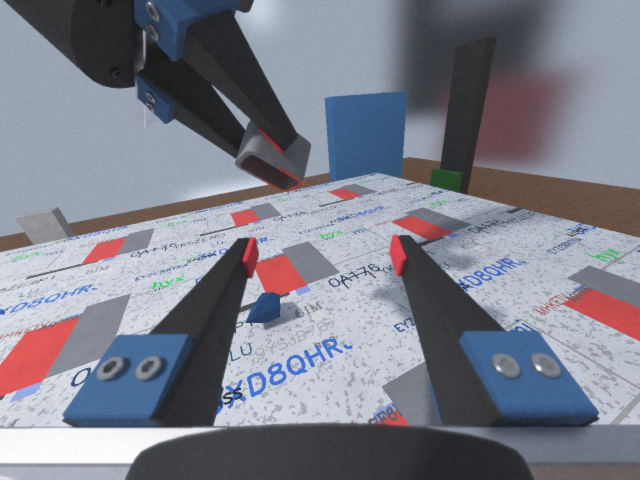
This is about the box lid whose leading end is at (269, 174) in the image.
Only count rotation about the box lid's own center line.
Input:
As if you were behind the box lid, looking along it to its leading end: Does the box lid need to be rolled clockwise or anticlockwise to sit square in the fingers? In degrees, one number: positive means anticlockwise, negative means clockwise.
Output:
-5.7
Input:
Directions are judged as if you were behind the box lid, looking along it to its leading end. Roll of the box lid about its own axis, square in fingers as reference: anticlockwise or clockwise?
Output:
anticlockwise
